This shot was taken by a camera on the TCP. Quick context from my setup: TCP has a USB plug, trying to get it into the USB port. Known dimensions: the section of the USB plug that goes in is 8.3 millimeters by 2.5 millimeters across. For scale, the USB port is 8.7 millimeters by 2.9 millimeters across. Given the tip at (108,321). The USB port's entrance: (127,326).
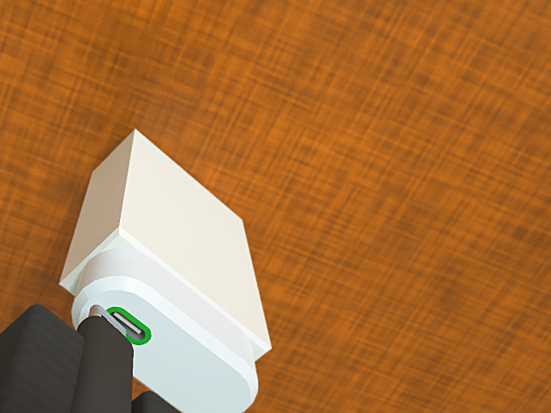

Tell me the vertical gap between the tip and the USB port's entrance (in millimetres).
5.0 mm
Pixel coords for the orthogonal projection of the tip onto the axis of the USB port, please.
(125,345)
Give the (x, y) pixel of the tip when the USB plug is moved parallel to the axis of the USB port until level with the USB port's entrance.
(110,302)
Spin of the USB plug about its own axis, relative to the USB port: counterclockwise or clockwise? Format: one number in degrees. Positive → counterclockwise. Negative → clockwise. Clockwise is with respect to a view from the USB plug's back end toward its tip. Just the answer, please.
-2
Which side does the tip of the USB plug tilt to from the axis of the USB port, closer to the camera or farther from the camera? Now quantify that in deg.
Farther, 15 degrees
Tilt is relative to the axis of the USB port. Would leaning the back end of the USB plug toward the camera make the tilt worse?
Yes
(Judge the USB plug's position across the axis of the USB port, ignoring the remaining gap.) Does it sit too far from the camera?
No.
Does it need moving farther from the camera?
Yes.
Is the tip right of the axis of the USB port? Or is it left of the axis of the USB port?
Left
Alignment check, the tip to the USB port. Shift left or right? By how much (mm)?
Right, 3.7 mm
